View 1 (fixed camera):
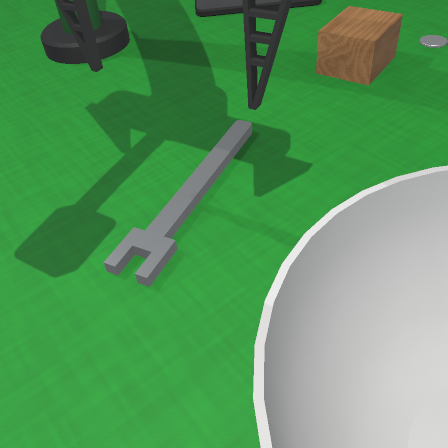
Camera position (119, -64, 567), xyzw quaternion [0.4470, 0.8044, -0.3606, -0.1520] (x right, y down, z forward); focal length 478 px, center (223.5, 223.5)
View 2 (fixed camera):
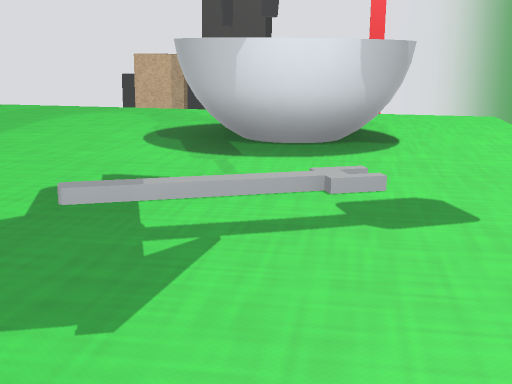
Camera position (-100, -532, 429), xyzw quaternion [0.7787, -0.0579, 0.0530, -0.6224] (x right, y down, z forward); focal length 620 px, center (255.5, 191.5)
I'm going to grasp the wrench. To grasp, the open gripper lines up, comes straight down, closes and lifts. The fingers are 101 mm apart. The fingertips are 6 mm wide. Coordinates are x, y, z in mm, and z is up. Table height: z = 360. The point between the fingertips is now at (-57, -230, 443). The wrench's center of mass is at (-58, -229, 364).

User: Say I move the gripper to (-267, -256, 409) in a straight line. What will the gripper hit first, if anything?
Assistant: Nothing
